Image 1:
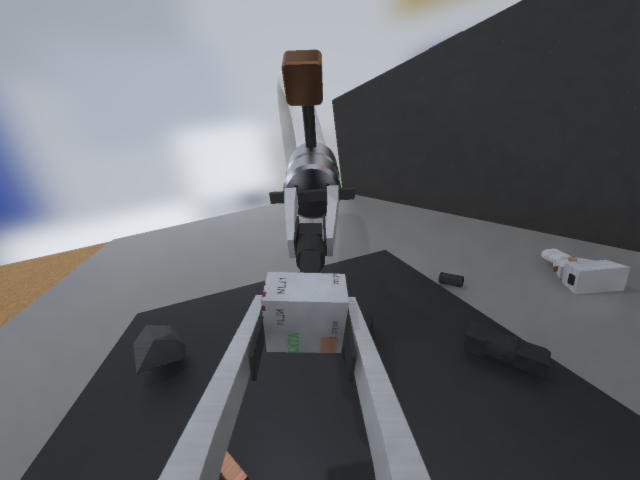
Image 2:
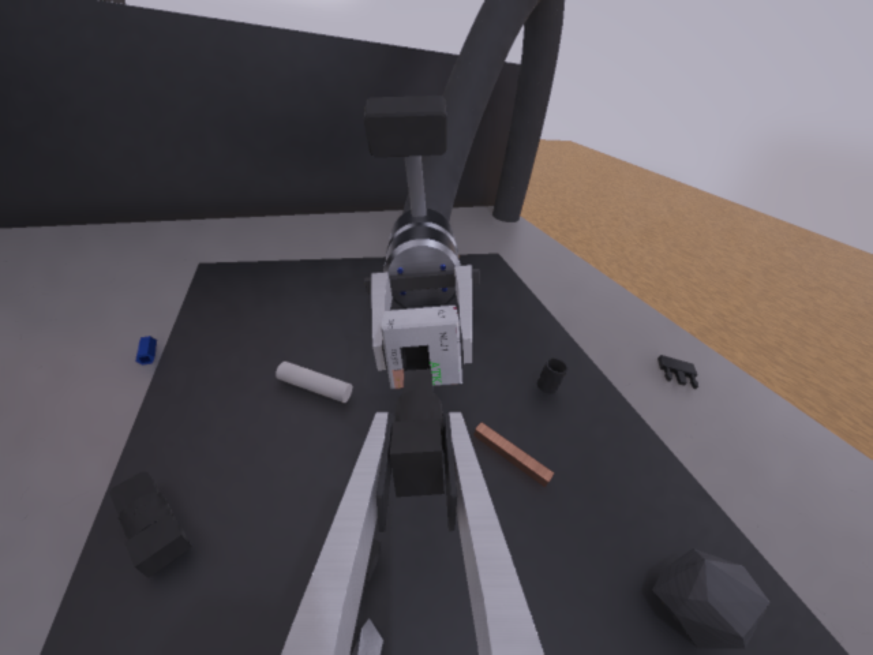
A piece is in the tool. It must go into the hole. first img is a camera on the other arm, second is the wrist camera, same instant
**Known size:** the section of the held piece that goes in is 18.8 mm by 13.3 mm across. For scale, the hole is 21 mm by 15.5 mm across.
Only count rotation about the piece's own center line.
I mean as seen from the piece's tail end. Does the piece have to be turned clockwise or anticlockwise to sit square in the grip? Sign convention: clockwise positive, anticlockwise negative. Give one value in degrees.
4
